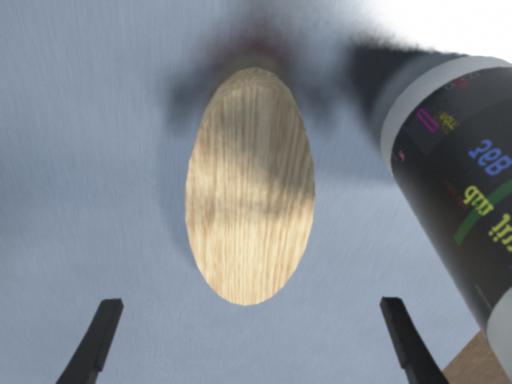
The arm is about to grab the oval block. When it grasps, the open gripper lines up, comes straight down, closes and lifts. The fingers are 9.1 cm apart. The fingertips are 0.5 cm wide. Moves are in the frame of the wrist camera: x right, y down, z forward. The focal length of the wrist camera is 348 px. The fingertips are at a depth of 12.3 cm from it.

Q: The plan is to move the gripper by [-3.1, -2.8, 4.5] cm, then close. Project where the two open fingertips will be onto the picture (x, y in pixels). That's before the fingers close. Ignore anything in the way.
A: [93, 213] and [283, 212]

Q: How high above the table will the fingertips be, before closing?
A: 1.3 cm

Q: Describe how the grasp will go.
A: A finger hits the oval block on the way in.

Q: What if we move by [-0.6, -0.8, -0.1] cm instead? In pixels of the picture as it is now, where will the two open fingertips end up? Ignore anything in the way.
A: [103, 281] and [364, 279]

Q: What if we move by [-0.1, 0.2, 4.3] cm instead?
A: [155, 277] and [346, 276]

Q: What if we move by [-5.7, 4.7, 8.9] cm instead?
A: [85, 333] and [235, 331]

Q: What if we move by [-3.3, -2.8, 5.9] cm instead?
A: [103, 211] and [277, 211]

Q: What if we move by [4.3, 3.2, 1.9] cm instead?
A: [247, 366] and [469, 364]

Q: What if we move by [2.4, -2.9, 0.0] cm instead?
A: [191, 220] and [448, 219]

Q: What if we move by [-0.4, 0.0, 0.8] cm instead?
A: [119, 295] and [361, 293]

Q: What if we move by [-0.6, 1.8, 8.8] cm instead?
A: [168, 285] and [318, 284]
